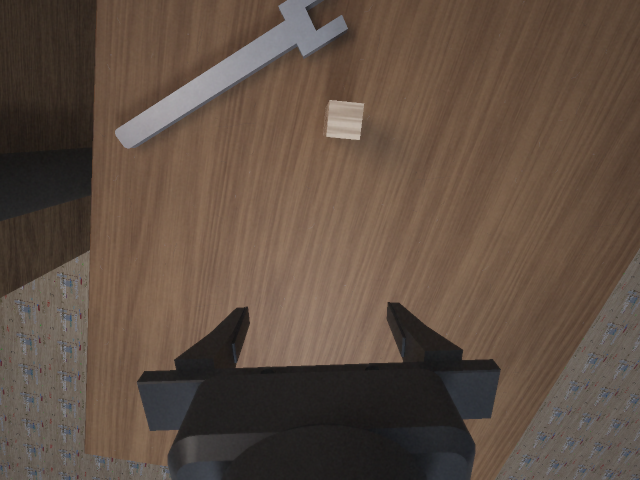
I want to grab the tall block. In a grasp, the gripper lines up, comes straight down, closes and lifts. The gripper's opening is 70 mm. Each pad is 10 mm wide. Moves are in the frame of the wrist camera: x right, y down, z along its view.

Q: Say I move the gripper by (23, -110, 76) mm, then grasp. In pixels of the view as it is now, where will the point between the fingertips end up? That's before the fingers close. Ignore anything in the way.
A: (349, 142)

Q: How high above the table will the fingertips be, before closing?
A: 30 mm

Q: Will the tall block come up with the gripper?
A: Yes

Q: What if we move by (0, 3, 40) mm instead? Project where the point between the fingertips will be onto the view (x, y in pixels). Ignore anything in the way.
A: (318, 302)

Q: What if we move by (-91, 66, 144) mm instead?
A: (224, 346)

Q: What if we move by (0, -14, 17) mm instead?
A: (318, 281)

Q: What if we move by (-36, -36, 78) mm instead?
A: (271, 241)

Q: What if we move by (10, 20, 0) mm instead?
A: (336, 352)

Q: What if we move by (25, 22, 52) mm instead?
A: (355, 328)

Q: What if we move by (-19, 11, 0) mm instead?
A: (281, 333)

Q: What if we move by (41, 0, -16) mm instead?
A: (408, 321)
